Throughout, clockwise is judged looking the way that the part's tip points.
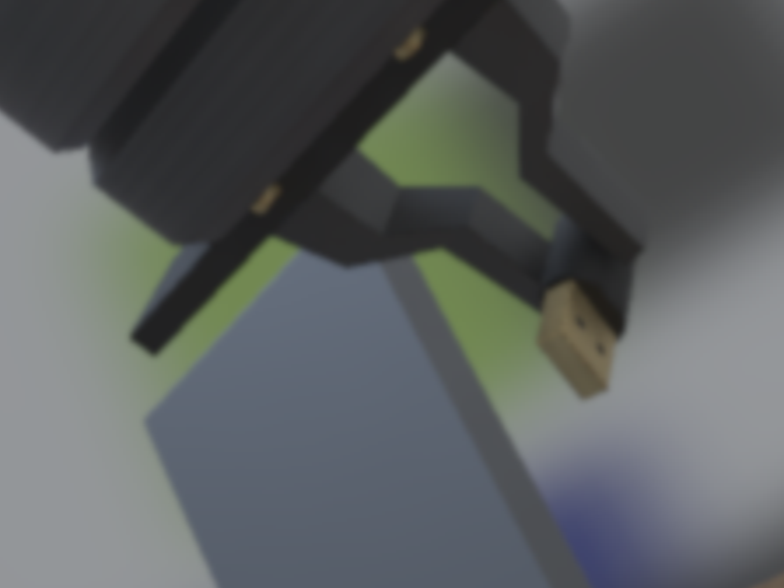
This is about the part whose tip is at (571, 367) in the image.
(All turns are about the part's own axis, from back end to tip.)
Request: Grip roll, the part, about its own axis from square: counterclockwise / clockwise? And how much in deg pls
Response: 15° counterclockwise
